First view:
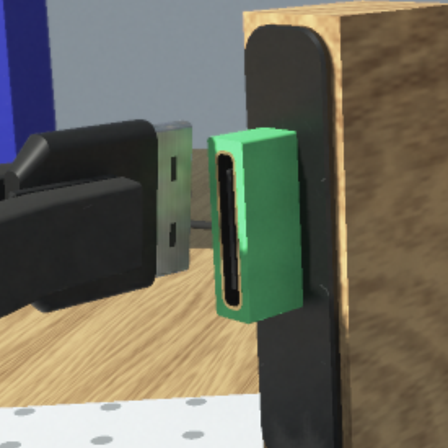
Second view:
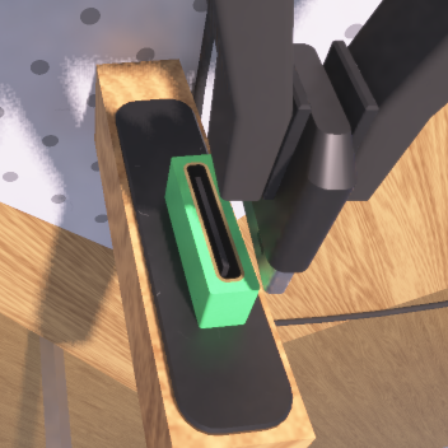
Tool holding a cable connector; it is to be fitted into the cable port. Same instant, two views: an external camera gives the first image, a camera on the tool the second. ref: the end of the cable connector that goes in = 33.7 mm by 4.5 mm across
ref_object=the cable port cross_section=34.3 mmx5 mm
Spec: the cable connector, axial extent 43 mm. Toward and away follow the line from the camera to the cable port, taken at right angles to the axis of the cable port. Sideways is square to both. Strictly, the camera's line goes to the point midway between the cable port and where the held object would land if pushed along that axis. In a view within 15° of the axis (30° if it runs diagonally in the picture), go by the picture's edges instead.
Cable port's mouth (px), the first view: [228, 231]
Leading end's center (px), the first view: [185, 196]
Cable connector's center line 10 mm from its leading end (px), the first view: [148, 203]
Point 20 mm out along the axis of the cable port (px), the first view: [156, 249]
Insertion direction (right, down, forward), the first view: [0.69, -0.18, 0.70]
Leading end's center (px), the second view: [257, 227]
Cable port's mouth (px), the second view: [211, 217]
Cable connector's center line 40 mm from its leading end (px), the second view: [310, 98]
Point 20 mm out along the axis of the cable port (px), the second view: [226, 162]
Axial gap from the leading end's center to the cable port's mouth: 5 mm
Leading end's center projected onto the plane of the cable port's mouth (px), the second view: [252, 240]
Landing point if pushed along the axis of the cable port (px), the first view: [204, 191]
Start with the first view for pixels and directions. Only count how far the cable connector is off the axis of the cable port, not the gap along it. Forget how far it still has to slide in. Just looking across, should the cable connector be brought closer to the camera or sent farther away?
closer
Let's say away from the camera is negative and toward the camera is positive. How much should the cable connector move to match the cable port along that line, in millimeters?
+5 mm
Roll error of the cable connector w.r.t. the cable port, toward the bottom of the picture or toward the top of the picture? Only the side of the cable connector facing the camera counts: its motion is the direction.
Down
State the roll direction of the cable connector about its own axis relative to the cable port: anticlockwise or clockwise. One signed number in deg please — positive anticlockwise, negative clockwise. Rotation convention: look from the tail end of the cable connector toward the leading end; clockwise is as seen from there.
-6
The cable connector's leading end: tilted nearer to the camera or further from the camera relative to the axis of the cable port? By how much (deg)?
0°
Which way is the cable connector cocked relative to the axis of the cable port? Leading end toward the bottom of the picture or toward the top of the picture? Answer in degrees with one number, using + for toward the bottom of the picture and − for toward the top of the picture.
1
